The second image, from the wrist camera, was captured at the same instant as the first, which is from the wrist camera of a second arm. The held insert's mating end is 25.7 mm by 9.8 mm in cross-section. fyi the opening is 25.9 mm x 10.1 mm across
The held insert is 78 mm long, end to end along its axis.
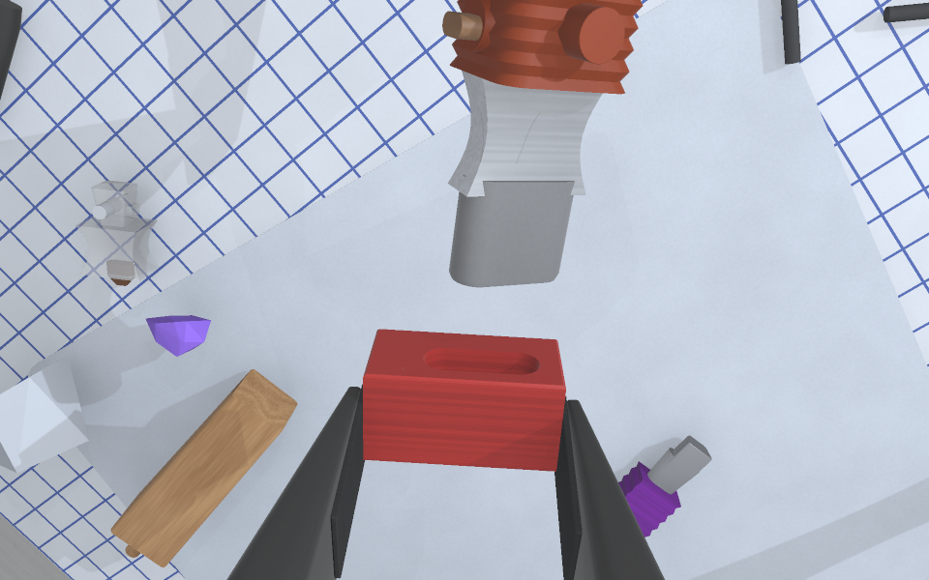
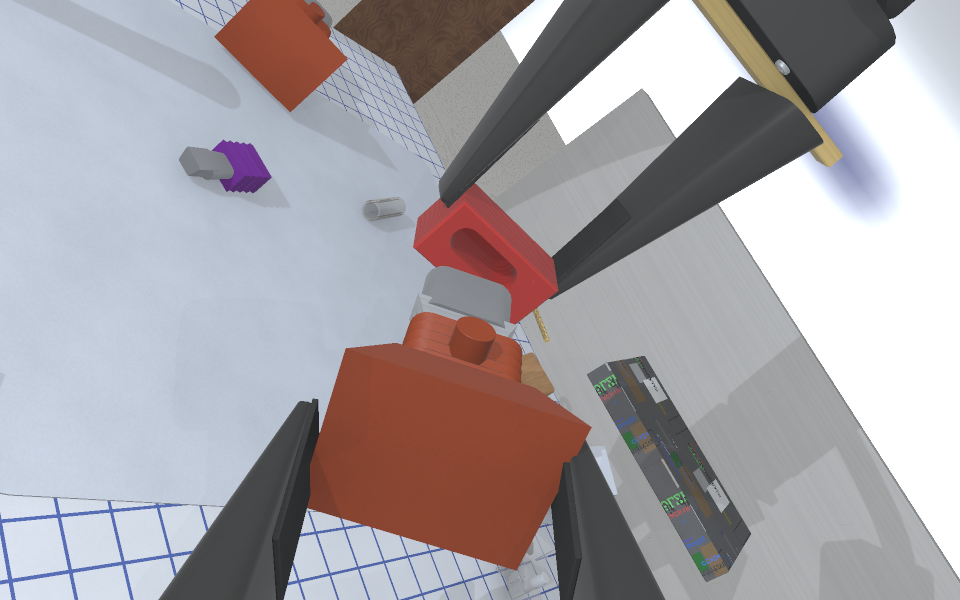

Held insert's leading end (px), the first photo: [504, 276]
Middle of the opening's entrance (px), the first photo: [481, 360]
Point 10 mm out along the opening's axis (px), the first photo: [484, 320]
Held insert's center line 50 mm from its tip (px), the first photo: [542, 34]
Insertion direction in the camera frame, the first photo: [-0.05, 0.91, 0.40]
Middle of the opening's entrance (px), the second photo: [484, 259]
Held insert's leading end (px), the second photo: [468, 288]
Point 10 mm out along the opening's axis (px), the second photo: [484, 275]
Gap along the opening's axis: 20 mm
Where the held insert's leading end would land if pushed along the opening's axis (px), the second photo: [469, 256]
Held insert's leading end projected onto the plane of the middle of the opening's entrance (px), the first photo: [497, 356]
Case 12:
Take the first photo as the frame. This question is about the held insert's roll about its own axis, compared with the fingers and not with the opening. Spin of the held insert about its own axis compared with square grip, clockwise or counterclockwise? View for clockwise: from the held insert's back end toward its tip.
Clockwise
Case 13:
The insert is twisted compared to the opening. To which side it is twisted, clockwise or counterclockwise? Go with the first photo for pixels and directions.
Counterclockwise
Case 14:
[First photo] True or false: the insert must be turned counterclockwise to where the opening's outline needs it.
False
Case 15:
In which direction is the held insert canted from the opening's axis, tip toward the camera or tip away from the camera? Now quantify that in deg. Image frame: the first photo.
Toward, 1.3°
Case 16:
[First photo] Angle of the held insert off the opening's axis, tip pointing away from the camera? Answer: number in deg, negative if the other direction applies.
-1.3
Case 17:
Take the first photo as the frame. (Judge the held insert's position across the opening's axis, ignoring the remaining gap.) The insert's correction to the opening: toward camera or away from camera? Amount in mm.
Toward camera, 3 mm.
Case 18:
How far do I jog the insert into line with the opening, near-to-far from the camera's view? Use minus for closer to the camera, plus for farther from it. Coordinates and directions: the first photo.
-3 mm
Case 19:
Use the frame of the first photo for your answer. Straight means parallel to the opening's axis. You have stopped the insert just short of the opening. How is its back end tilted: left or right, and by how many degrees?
Right, 4.3°
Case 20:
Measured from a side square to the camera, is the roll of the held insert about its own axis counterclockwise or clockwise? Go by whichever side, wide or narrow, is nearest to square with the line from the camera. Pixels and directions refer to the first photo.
Counterclockwise
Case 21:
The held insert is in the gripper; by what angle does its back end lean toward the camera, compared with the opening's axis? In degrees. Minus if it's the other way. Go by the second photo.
2.3
